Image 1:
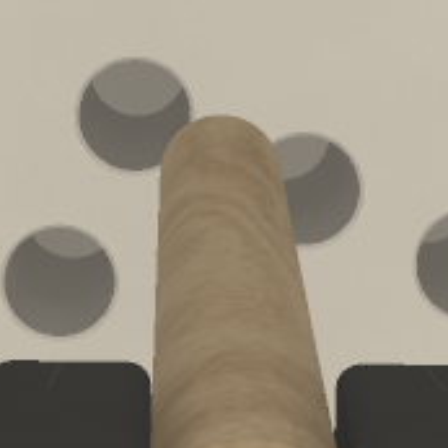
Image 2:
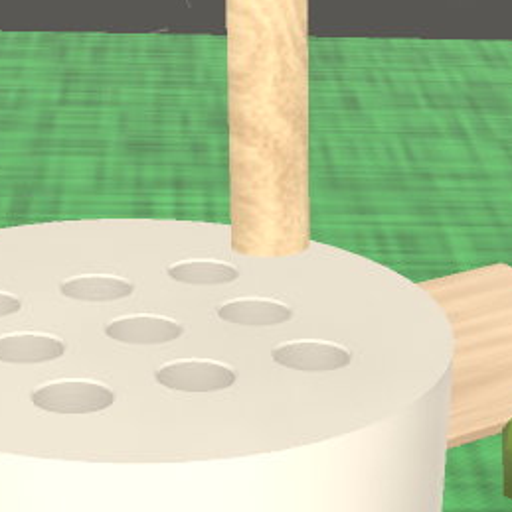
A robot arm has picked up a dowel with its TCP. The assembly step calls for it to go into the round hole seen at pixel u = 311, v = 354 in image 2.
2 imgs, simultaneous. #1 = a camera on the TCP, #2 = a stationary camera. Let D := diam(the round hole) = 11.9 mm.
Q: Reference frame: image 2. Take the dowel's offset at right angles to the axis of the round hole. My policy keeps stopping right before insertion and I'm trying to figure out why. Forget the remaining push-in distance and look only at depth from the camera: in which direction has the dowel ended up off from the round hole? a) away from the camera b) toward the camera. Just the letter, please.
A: b
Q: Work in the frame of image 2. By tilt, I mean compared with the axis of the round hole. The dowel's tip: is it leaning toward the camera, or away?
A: toward
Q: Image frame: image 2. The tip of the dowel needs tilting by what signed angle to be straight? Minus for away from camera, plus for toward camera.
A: -3°
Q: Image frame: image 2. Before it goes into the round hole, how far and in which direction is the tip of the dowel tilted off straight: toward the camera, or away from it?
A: 3° toward the camera
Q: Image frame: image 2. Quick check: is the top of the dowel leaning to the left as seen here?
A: Yes.
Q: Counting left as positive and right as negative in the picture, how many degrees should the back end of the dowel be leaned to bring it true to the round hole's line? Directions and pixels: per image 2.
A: -3°
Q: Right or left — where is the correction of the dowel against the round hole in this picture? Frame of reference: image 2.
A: Right
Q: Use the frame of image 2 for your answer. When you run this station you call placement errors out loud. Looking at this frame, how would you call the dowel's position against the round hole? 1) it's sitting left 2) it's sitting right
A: 1
